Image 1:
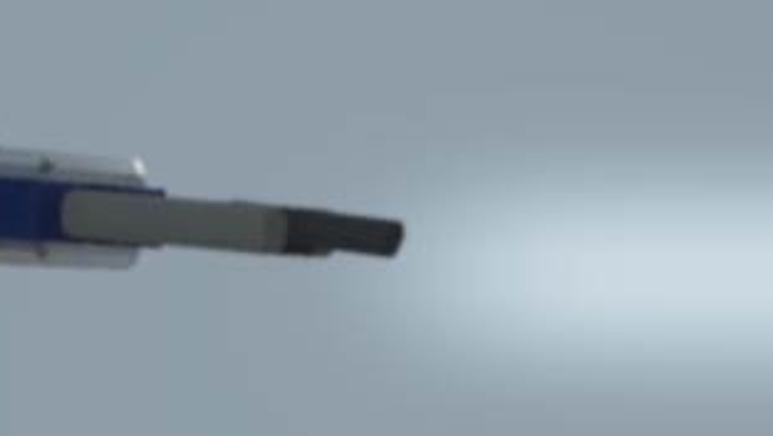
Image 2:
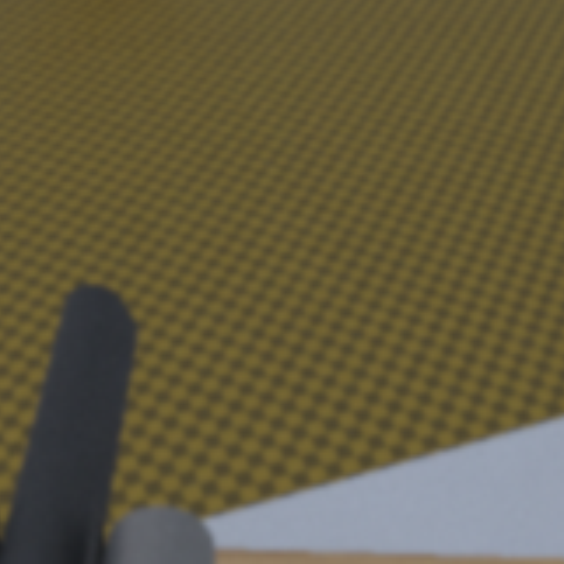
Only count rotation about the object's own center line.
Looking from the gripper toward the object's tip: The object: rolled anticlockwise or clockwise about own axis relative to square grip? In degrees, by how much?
29° anticlockwise

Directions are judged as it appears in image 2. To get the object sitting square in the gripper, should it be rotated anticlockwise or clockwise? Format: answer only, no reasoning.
clockwise
